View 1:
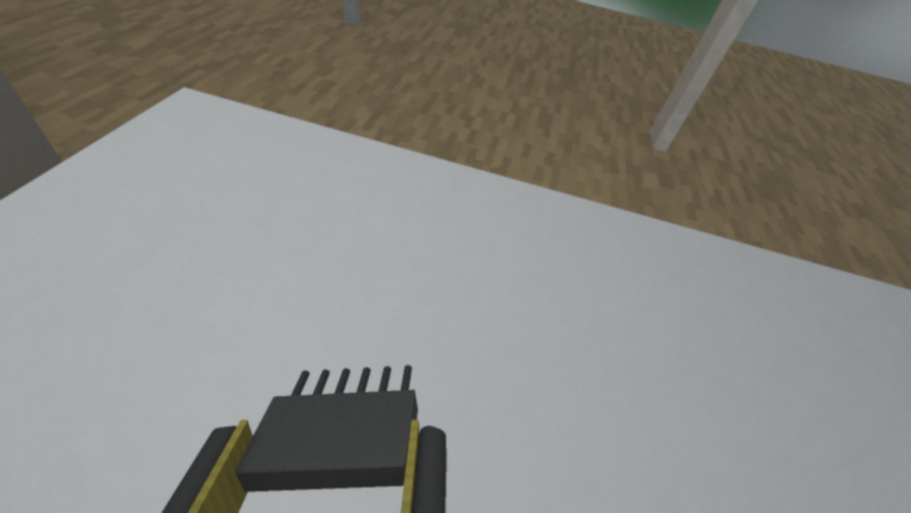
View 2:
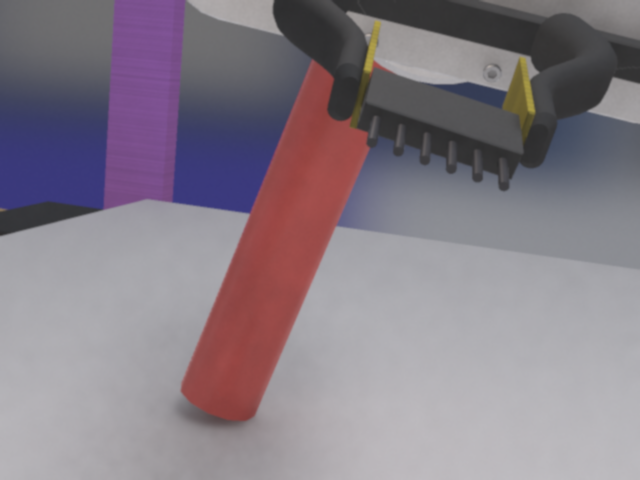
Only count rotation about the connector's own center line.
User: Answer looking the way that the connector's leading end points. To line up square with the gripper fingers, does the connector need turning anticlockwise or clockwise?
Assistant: clockwise
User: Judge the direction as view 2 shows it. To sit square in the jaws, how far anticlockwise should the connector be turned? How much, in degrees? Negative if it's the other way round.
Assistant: 4.4
